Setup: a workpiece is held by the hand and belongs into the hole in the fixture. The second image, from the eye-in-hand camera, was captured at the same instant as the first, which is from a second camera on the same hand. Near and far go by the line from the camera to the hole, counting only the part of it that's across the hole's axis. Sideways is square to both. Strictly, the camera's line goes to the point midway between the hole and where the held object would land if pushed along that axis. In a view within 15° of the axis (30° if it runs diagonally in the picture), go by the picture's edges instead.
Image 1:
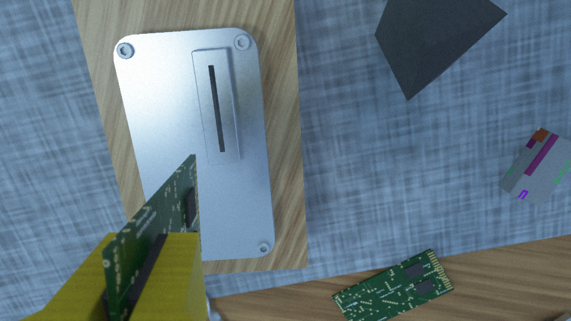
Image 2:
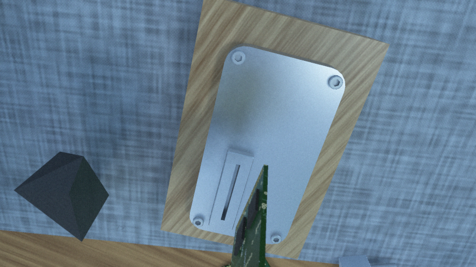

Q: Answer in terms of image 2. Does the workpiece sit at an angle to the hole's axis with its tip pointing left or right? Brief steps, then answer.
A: Tip at (250, 198)
20 mm back along its center line: (246, 239)
If it were straight, that would be at (251, 234)
The difference has a component of 3.9 px left
At about 3.05 px/mm, that's 3.9 / 3.05 = 1.3 mm
Its back end leans asin(1.3 / 20) = 4° that way, so its tip points right
Answer: Right
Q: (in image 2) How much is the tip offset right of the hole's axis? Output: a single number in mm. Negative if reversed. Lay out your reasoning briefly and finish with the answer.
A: Tip at (250, 198), hole at (230, 193)
Gap along the axis ≈ 34.1 mm
Pushed straight in, it lands at (250, 156)
Its miss has a component of 18.6 px right
Scale that way ≈ 2.02 px/mm
Offset = 18.6 / 2.02 = 9.2 mm
Answer: +9.2
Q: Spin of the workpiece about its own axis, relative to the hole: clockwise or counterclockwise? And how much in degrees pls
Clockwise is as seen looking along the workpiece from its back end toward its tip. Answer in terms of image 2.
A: 4 deg clockwise
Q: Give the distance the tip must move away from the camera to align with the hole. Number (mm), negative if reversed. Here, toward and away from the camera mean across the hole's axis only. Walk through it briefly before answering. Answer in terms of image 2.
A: Image 2: tip at (250, 198), hole at (230, 193)
Image 1: tip at (196, 204), hole at (217, 110)
Let g be the gap along the axis, d the offset away from image 2's camera, and s the offset to the right in image 2
s ≈ 9.2 mm
In image 2 it looks 1.0 mm out along the axis: 0.57 g + 0.82 d - 0.04 s = 1.0
In image 1 it looks 30.0 mm out along the axis: 0.29 g - 0.62 d + 0.73 s = 30.0
Solving: g = 33.7 mm, d = -21.8 mm
Answer: +21.8
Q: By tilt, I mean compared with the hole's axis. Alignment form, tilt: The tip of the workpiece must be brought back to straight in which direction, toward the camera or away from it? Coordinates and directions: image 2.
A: The tip must be brought back 7° away from the camera.
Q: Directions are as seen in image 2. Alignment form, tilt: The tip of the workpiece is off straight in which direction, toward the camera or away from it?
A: The tip is off straight by 7° toward the camera.
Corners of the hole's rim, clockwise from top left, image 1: (208, 65), (213, 64), (225, 151), (220, 152)
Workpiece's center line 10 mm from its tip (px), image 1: (190, 215)
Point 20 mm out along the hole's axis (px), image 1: (208, 124)
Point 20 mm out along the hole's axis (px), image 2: (227, 218)
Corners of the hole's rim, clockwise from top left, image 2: (236, 164), (240, 165), (224, 220), (220, 219)
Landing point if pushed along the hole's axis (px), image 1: (213, 165)
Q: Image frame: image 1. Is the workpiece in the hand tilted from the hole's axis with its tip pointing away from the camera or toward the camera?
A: Away
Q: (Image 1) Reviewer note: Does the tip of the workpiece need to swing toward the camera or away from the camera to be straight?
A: The tip needs to swing 8° toward the camera.
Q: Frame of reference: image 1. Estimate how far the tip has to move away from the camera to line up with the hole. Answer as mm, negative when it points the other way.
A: -22.0
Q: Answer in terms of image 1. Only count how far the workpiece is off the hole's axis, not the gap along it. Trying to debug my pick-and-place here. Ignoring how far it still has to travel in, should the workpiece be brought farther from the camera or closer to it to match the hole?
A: Closer
